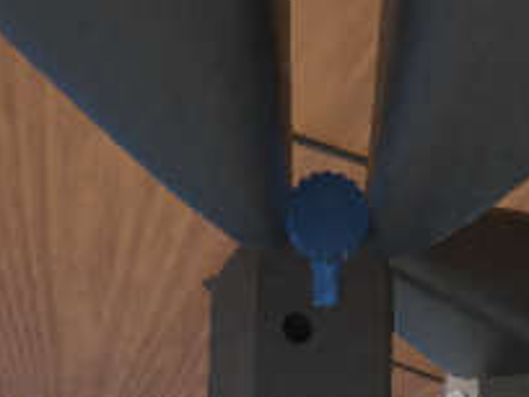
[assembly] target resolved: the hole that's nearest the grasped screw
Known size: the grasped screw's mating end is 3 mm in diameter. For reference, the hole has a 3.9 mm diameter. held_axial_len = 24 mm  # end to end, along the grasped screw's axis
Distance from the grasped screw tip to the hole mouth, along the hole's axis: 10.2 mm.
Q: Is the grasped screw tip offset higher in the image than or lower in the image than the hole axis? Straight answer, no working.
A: Higher
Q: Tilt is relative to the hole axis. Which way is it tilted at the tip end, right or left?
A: right
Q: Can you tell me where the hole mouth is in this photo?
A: (298, 328)
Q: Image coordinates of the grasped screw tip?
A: (325, 294)
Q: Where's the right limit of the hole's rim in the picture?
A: (313, 329)
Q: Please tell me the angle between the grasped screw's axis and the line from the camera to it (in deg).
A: 16
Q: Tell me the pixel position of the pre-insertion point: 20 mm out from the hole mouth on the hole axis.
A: (357, 282)
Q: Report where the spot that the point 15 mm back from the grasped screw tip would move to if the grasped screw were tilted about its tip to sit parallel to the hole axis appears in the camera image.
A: (376, 253)
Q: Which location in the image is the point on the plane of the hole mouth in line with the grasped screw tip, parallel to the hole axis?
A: (298, 316)
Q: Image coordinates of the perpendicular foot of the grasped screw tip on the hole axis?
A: (325, 306)
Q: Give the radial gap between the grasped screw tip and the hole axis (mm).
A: 1
